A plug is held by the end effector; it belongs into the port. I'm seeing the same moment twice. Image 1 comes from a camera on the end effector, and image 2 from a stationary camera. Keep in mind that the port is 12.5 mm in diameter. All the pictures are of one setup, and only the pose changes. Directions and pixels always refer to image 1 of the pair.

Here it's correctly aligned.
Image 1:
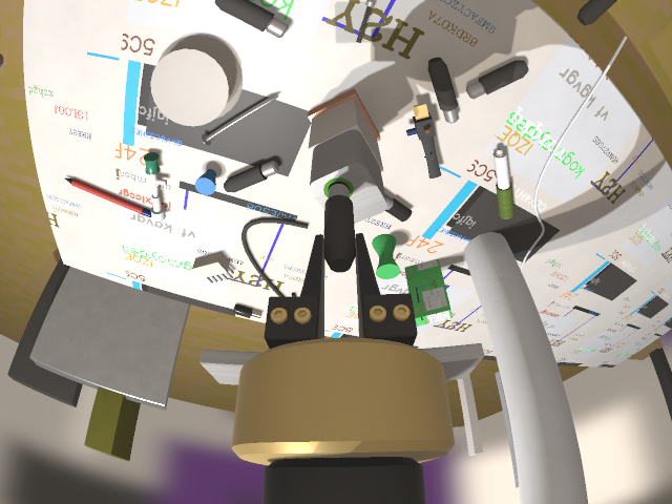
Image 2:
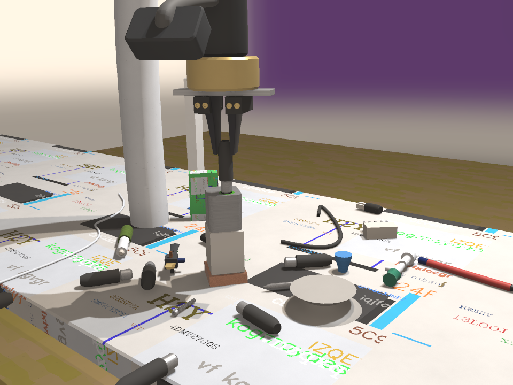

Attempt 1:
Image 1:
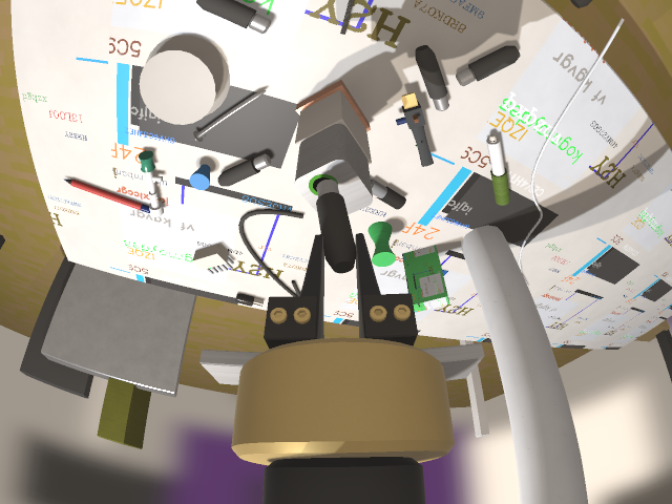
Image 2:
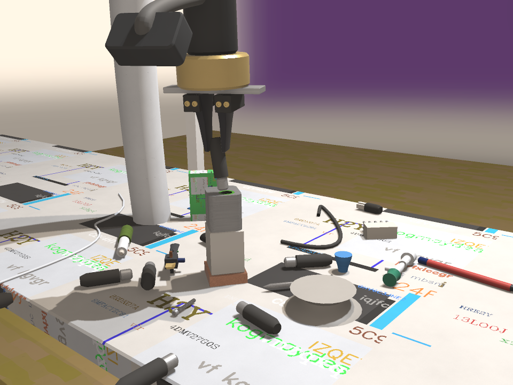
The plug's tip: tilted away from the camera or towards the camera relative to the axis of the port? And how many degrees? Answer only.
2.3° towards
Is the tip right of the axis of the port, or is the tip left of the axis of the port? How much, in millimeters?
2 mm right
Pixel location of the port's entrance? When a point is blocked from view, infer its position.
x=323, y=185
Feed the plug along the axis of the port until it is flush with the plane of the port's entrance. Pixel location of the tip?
x=326, y=180
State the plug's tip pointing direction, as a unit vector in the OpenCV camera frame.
[-0.16, -0.79, 0.59]
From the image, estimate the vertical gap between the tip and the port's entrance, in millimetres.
4

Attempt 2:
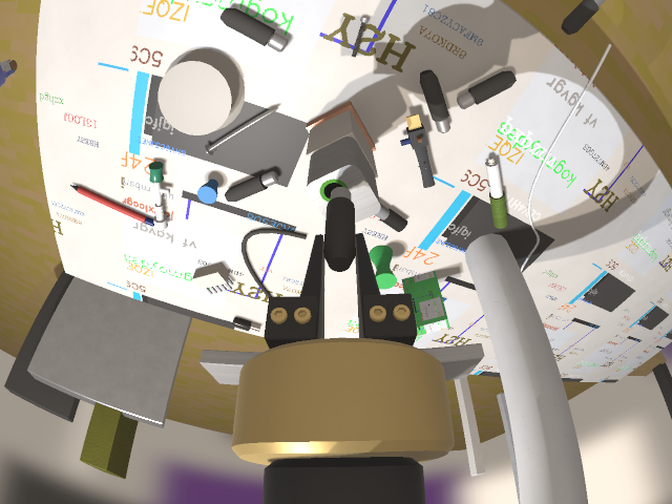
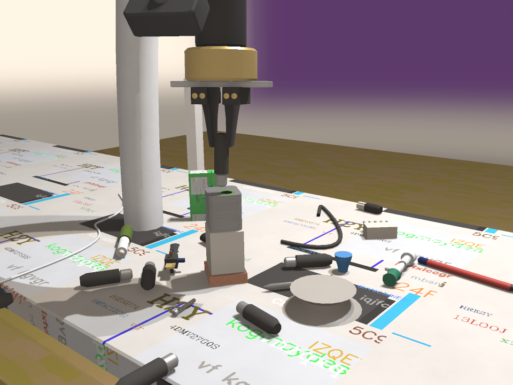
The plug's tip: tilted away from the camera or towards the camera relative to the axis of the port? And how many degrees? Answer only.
1.0° towards
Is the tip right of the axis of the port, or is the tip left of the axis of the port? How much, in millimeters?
4 mm right
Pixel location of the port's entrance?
x=334, y=191
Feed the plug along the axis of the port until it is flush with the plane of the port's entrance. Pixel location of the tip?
x=340, y=186
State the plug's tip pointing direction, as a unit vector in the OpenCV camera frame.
[0.02, -0.69, 0.72]
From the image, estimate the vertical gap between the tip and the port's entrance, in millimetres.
8

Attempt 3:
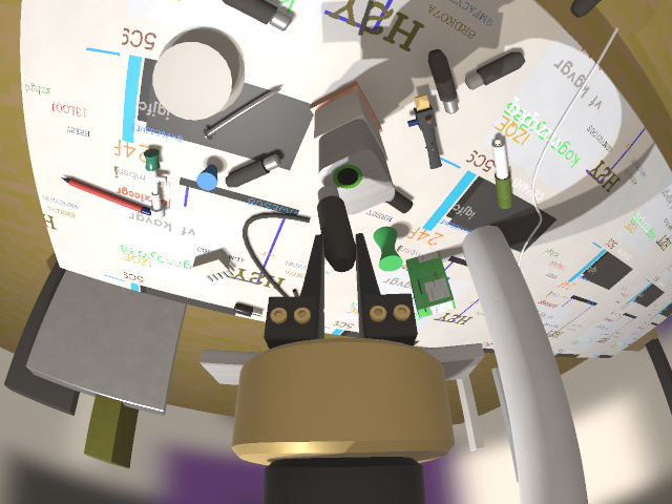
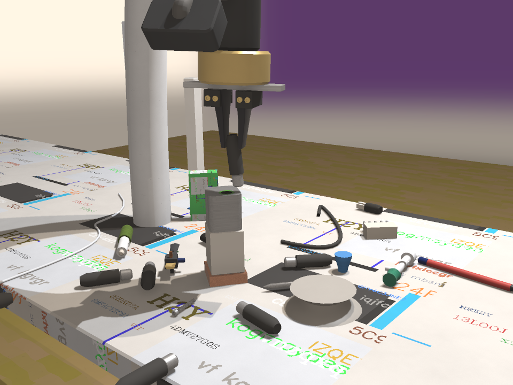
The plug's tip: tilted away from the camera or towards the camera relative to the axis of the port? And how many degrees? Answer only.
0.5° away
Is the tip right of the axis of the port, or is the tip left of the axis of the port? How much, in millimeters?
12 mm left
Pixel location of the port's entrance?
x=347, y=176
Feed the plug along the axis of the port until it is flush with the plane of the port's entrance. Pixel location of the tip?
x=327, y=185
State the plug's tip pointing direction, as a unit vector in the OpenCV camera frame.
[-0.15, -0.71, 0.69]
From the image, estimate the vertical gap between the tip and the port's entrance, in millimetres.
6

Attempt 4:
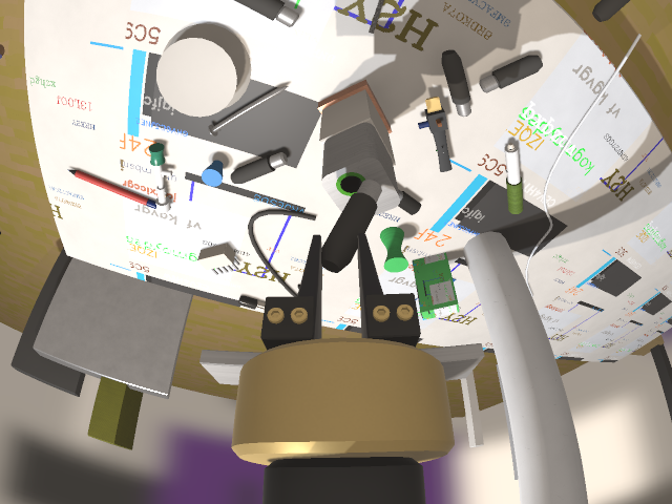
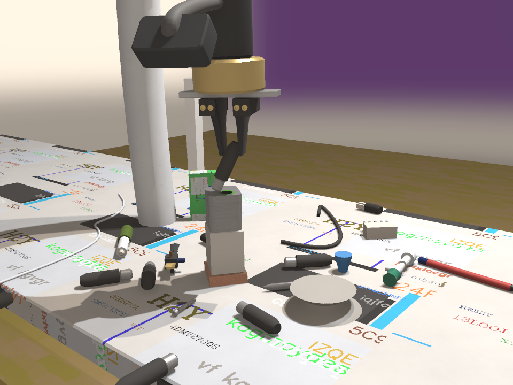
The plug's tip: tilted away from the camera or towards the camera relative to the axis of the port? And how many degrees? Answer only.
5.1° towards
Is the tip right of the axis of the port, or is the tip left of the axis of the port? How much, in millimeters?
12 mm right
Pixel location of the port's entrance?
x=351, y=184
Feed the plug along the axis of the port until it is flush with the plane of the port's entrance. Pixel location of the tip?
x=372, y=182
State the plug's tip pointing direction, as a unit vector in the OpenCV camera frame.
[0.41, -0.77, 0.49]
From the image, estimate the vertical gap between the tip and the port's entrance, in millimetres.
3
